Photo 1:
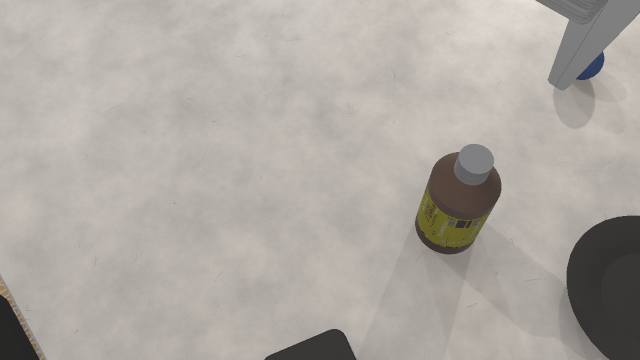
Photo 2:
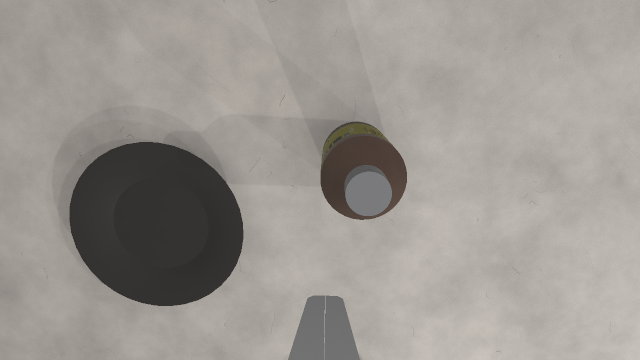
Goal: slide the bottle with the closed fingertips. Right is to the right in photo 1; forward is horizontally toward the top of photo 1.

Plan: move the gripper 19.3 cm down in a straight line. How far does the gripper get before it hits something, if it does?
About 13.5 cm
